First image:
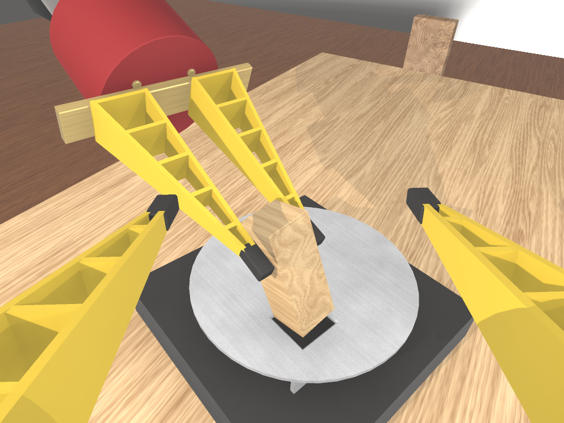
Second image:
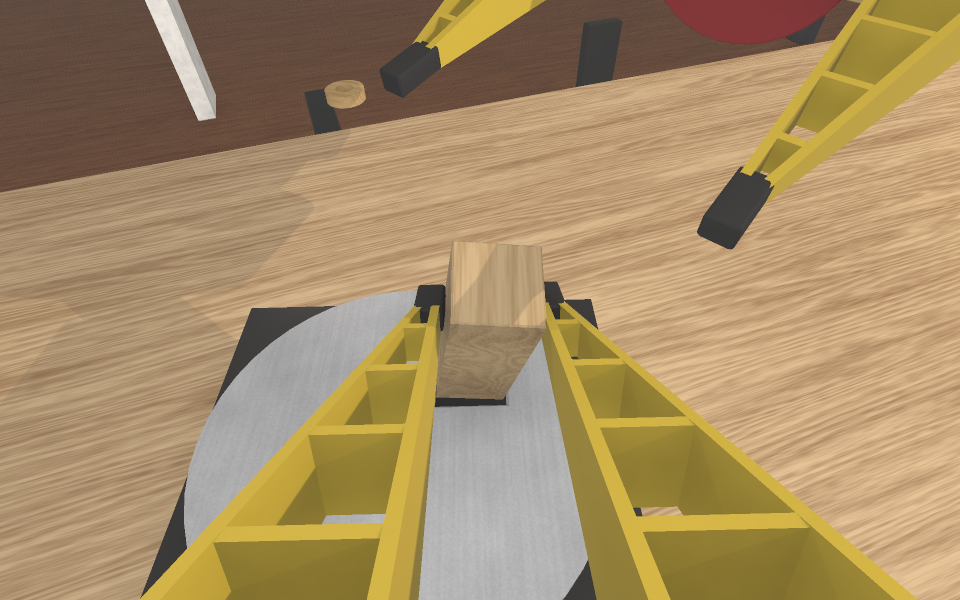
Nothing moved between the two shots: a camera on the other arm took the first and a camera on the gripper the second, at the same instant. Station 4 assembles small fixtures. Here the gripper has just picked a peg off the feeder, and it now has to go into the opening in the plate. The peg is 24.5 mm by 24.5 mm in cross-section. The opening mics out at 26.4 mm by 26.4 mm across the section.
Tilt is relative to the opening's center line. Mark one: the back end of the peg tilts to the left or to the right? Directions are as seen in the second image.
right

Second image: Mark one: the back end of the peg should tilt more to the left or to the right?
left

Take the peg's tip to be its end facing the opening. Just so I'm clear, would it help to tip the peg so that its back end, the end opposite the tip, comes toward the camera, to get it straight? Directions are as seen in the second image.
No
